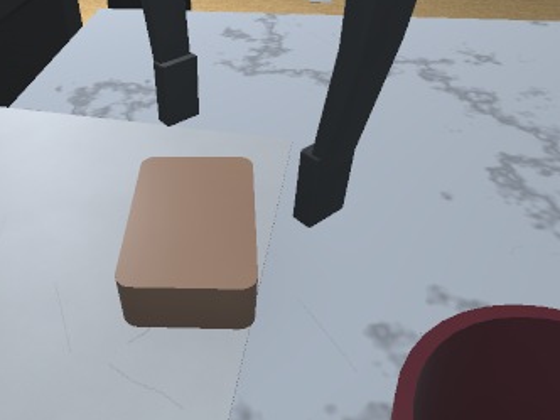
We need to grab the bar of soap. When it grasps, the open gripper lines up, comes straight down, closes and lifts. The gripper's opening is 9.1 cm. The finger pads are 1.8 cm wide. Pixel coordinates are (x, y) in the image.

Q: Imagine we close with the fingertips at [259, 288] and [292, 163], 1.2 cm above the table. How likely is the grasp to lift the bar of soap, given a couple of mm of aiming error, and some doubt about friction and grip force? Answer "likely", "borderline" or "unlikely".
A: unlikely
